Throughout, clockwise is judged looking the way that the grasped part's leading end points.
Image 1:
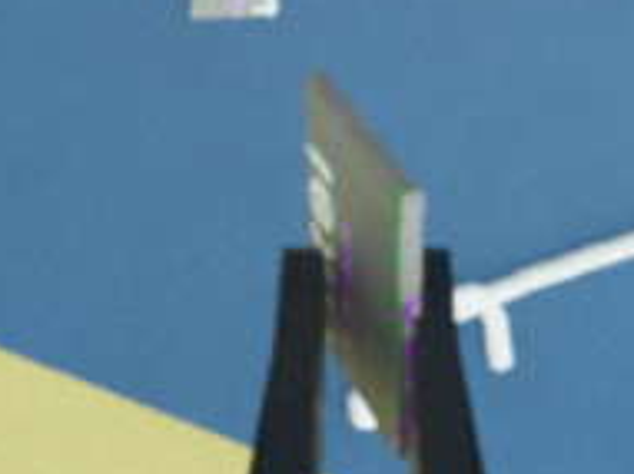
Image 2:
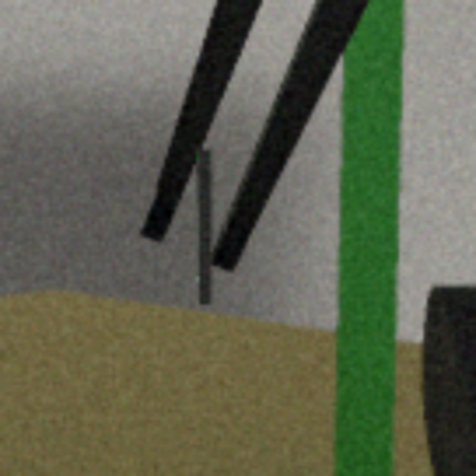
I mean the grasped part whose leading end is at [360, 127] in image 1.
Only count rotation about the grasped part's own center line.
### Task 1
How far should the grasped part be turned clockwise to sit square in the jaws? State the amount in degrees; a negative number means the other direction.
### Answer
-23
